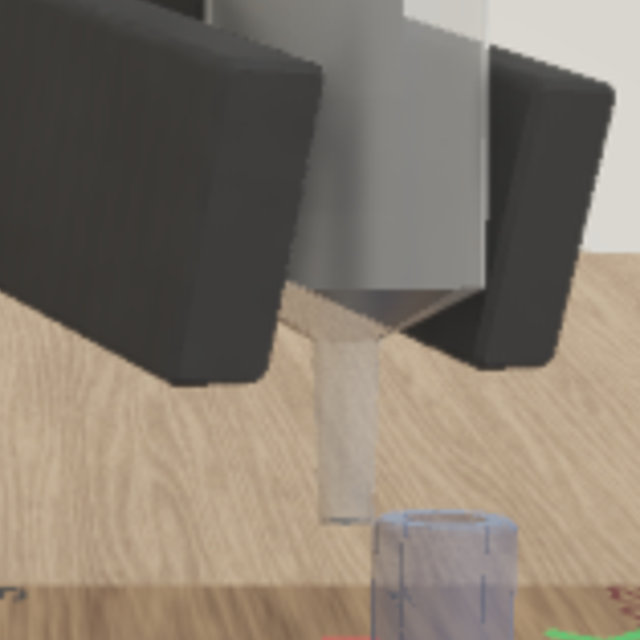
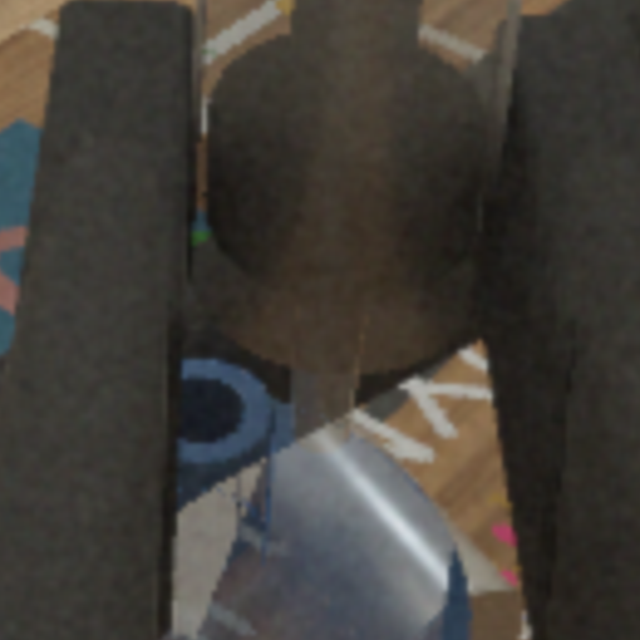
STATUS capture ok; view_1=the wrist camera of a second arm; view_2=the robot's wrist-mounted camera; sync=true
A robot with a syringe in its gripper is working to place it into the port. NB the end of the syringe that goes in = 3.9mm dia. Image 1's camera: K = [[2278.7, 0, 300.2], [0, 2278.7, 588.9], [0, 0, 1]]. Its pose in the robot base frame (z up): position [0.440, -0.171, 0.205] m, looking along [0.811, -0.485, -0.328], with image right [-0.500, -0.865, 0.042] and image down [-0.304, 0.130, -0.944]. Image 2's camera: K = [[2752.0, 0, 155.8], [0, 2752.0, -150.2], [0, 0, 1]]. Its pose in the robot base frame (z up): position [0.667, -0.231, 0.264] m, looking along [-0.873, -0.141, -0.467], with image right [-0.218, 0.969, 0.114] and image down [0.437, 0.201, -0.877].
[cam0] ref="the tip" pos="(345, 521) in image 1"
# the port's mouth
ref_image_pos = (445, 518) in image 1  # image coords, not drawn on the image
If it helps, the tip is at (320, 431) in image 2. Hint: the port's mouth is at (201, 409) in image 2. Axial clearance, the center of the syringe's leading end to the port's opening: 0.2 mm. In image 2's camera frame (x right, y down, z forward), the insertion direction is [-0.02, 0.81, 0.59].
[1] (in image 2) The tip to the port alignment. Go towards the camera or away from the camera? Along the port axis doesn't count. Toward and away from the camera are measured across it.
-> away
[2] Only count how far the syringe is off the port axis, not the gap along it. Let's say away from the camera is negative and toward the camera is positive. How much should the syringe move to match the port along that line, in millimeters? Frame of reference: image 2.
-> -1 mm
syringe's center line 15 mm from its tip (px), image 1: (346, 257)
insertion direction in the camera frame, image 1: [-0.01, 0.99, 0.17]
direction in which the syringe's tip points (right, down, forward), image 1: [0.00, 0.99, 0.15]
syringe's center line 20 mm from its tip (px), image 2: (342, 170)
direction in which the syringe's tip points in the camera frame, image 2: [-0.02, 0.79, 0.61]
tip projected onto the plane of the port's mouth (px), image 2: (320, 434)
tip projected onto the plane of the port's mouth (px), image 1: (345, 524)
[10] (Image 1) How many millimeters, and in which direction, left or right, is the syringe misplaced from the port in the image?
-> 6 mm, left
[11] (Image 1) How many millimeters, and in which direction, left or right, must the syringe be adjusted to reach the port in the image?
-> 6 mm, right
